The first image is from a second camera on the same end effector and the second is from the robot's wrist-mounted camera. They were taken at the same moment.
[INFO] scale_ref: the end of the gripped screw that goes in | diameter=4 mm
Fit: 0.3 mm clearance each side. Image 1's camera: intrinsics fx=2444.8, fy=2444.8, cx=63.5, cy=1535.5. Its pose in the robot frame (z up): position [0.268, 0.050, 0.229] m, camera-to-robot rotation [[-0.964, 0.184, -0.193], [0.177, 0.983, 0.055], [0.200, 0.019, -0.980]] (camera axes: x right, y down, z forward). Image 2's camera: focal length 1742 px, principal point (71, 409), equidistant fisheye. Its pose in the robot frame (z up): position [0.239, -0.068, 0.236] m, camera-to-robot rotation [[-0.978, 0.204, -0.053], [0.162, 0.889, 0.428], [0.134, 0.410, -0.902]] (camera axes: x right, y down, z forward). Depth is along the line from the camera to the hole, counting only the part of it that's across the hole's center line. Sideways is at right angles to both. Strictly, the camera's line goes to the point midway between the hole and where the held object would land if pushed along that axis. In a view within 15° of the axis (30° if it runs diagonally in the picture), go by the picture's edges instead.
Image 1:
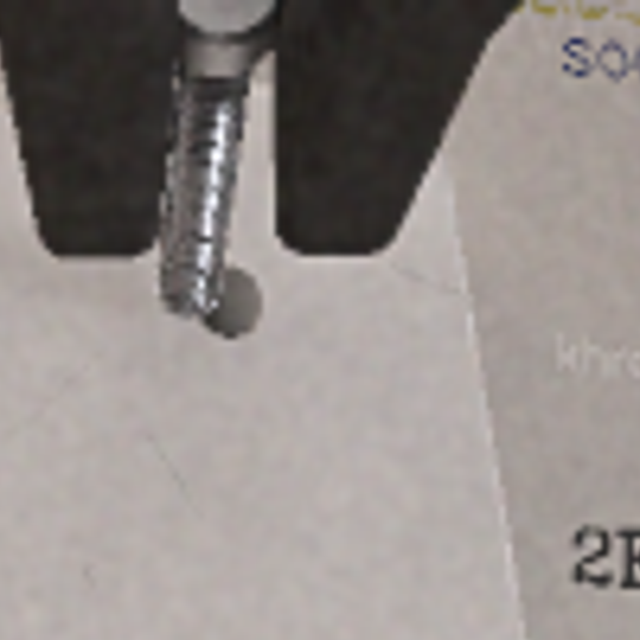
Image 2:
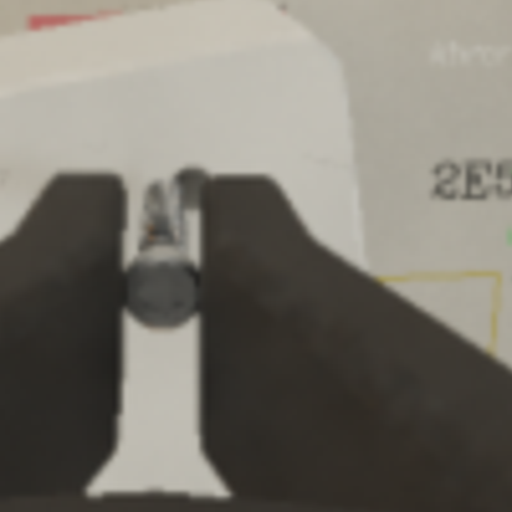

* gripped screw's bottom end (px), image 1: (187, 289)
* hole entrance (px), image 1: (227, 301)
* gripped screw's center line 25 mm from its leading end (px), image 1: (218, 29)
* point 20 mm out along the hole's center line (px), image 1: (326, 124)
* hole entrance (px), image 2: (191, 189)
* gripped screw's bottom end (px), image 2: (163, 197)
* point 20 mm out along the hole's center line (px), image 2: (238, 259)
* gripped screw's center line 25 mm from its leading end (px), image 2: (162, 279)
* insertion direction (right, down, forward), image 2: [-0.13, -0.41, 0.90]
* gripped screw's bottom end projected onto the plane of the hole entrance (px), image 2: (160, 192)
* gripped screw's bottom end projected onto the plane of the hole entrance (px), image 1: (181, 301)
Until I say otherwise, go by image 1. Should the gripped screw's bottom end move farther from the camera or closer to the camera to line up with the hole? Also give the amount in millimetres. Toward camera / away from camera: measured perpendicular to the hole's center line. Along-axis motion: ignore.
farther, 2 mm
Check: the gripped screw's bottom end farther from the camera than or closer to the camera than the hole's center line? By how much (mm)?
closer, 2 mm
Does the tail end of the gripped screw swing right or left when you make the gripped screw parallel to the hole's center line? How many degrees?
right, 11°
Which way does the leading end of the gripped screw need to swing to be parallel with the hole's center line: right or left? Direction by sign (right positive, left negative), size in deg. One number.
-11
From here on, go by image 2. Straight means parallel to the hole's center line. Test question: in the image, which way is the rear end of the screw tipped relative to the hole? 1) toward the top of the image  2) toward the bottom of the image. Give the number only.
1
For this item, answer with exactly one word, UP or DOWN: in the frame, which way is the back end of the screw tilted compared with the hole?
UP
